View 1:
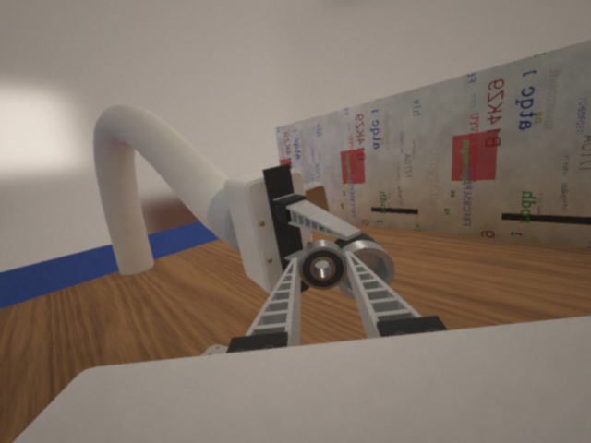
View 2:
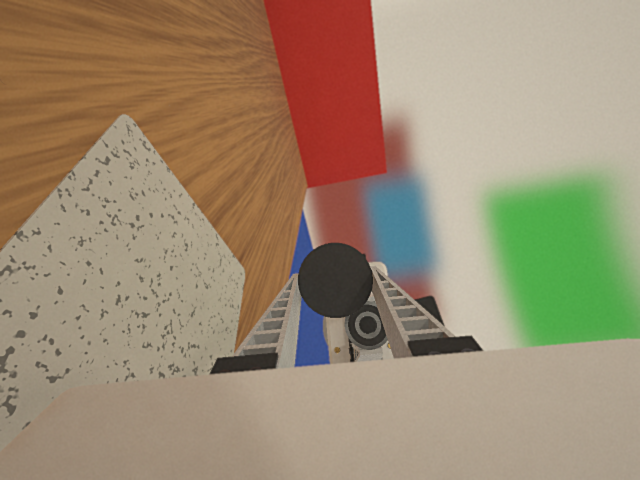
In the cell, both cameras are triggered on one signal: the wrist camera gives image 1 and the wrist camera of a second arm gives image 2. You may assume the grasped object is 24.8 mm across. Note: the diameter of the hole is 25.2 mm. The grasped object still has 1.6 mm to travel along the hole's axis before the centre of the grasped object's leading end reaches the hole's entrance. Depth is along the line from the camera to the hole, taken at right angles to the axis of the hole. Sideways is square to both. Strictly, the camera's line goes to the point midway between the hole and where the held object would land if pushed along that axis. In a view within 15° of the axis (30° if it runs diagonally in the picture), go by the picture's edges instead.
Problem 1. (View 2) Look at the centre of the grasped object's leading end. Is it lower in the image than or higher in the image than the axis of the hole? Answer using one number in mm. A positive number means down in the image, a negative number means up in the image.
22.7
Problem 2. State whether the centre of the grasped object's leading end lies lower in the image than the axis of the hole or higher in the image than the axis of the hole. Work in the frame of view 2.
lower
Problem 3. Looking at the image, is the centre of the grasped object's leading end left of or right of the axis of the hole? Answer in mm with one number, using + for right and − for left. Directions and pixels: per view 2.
17.1
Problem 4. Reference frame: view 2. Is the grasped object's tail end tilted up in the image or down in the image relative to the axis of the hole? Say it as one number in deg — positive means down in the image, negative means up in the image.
7
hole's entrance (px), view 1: x=366, y=275
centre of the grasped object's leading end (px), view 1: x=321, y=261
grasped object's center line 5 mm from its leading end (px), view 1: x=322, y=265
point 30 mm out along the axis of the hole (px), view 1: x=388, y=308
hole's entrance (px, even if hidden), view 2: x=335, y=281
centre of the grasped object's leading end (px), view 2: x=368, y=324
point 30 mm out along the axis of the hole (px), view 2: x=335, y=283
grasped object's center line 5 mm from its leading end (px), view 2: x=367, y=325
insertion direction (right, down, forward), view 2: [-0.06, -0.19, -0.98]
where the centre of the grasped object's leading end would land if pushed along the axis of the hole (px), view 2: x=368, y=325
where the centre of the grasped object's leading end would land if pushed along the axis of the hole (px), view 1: x=321, y=259
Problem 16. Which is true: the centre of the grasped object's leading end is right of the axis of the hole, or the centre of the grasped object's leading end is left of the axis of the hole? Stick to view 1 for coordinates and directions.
left
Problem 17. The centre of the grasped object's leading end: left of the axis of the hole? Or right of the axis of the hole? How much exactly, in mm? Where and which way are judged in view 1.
17.7 mm left
